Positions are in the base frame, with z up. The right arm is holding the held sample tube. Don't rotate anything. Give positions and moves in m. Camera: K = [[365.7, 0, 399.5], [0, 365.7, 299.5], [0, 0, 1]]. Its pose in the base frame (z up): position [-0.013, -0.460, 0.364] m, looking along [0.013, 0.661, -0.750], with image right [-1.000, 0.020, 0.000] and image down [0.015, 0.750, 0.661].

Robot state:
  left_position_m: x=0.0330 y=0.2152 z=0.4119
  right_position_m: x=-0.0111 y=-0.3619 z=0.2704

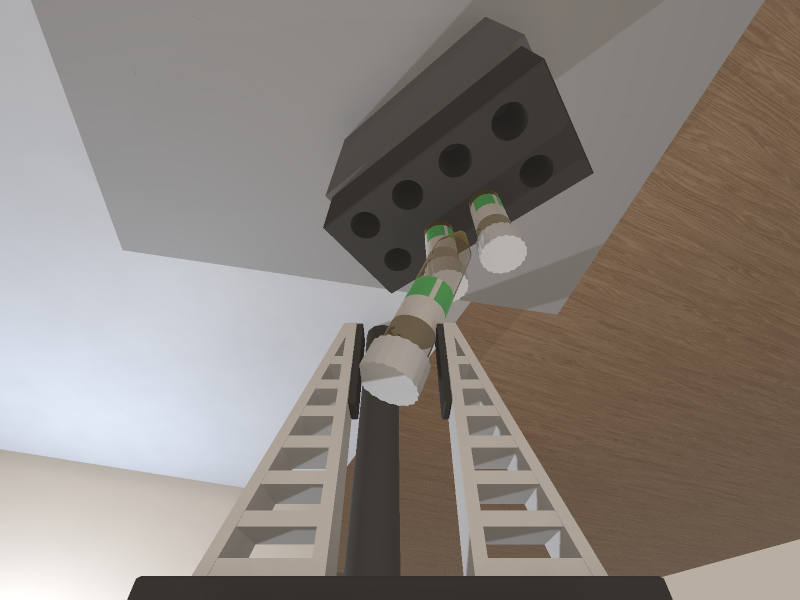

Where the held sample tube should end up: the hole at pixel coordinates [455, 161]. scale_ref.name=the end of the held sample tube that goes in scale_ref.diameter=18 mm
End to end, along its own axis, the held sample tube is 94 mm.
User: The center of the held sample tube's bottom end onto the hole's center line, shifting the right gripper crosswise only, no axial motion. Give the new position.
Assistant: x=-0.0109 y=-0.3835 z=0.2704
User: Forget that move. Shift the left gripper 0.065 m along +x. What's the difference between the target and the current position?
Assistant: x=0.0650 y=0.0000 z=0.0000
